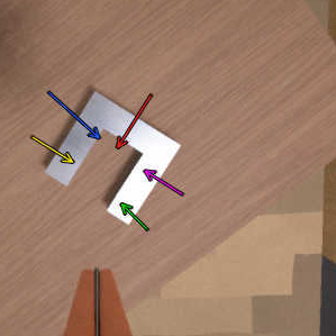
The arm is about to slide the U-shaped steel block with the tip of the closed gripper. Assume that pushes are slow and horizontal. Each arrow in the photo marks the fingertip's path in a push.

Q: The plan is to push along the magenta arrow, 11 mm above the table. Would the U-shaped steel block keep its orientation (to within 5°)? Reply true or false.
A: true
